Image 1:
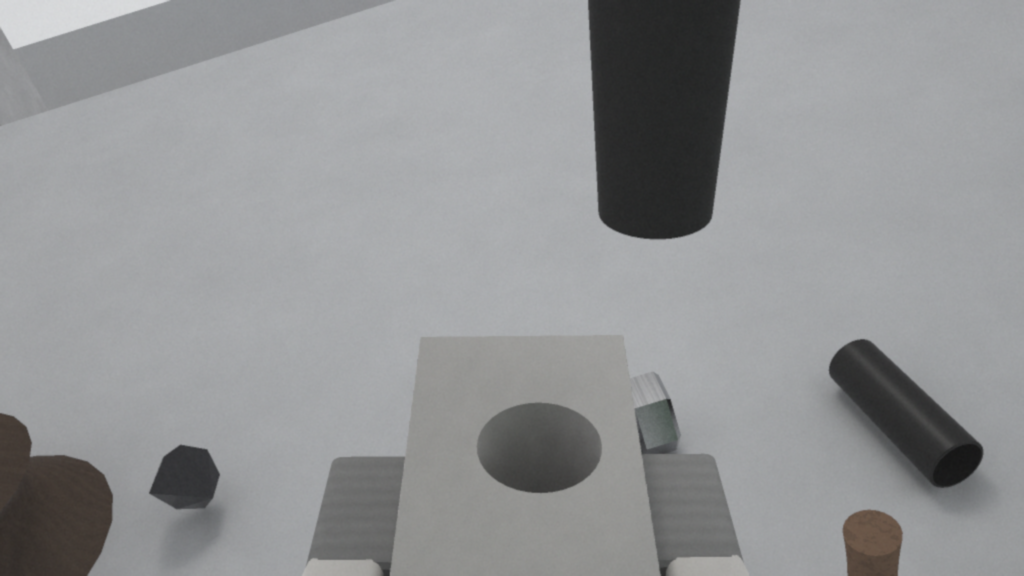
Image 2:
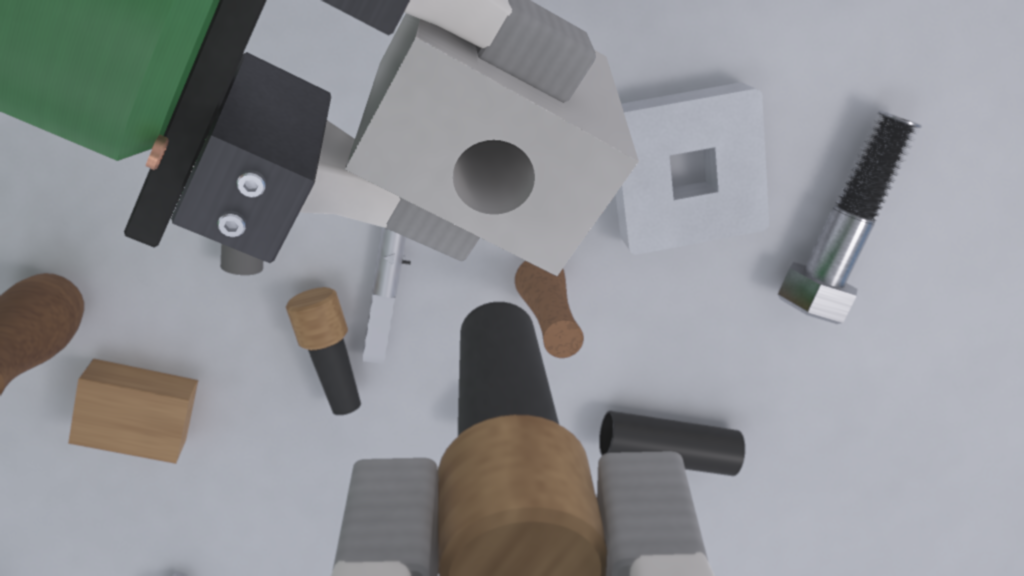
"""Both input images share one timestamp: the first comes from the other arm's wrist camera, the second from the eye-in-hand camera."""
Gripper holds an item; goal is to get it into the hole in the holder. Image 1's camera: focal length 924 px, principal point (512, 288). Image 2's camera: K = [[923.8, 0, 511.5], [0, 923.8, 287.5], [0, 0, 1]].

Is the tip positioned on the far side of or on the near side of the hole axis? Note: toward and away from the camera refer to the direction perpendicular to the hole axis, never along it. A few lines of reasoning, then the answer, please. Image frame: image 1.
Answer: Image 1: tip at (654, 211), hole at (539, 445)
Image 2: tip at (497, 332), hole at (493, 178)
Let g be the gap along the axis, d the offset away from image 1's camera, and s the offset to the right in image 1
s ≈ 10.5 mm
In image 1 it looks 22.6 mm out along the axis: 0.7 g + 0.71 d - 0.05 s = 22.6
In image 2 it looks 0.7 mm across the axis (right is positive): 0.82 d - 0.58 s = 0.7
Solving: g = 24.6 mm, d = 8.3 mm
Final answer: far side
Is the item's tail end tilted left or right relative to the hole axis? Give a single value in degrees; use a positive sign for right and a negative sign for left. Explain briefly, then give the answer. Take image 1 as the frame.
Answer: Tip at (654, 211)
10 mm back along its center line: (658, 114)
If it were straight, that would be at (663, 117)
The difference has a component of 4.5 px left
At about 11.06 px/mm, that's 4.5 / 11.06 = 0.4 mm
Its tail end leans asin(0.4 / 10) = 2° that way, so its tip points right
Final answer: -2
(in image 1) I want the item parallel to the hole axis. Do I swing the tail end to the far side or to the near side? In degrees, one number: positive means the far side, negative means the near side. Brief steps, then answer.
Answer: Tip at (654, 211)
10 mm back along its center line: (658, 114)
If it were straight, that would be at (663, 117)
The difference has a component of 2.4 px to the far side
At about 4.73 px/mm, that's 2.4 / 4.73 = 0.5 mm
Its tail end leans asin(0.5 / 10) = 3° that way, so its tip points to the near side
Final answer: -3
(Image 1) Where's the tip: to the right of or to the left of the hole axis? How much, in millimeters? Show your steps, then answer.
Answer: Tip at (654, 211), hole at (539, 445)
Gap along the axis ≈ 24.5 mm
Pushed straight in, it lands at (638, 398)
Its miss has a component of 96.3 px right
Scale that way ≈ 9.15 px/mm
Offset = 96.3 / 9.15 = 10.5 mm
Final answer: right, 10.5 mm
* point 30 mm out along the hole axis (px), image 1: (540, 201)
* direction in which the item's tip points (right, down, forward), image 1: [0.05, 0.84, 0.54]
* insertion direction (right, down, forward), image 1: [0.01, 0.81, 0.58]
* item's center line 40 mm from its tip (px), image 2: (520, 538)
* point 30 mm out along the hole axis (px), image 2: (493, 274)
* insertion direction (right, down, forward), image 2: [-0.01, -0.53, 0.85]
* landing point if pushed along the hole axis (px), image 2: (497, 249)
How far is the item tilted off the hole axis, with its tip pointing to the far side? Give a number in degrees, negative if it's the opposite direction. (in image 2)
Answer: 0
